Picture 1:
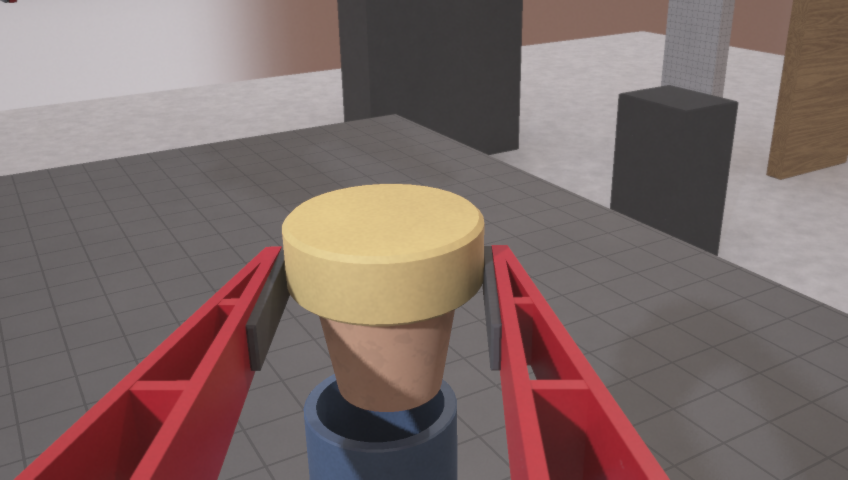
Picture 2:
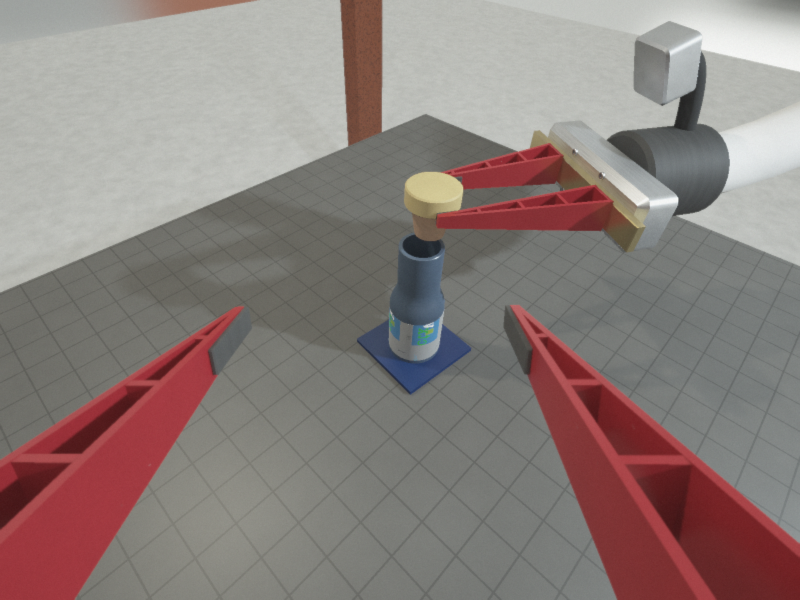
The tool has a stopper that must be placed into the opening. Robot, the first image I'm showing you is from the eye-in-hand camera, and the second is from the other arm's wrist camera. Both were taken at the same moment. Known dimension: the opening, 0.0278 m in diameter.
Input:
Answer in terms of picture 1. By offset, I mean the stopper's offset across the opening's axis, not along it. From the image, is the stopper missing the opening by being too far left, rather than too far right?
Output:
No
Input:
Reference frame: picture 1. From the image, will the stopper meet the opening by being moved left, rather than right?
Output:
Yes
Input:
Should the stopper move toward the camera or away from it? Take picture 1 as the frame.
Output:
away
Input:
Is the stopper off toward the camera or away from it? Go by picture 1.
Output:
toward
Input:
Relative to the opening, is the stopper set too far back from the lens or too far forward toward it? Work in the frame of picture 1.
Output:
Too far forward toward the lens, 5.9 mm.
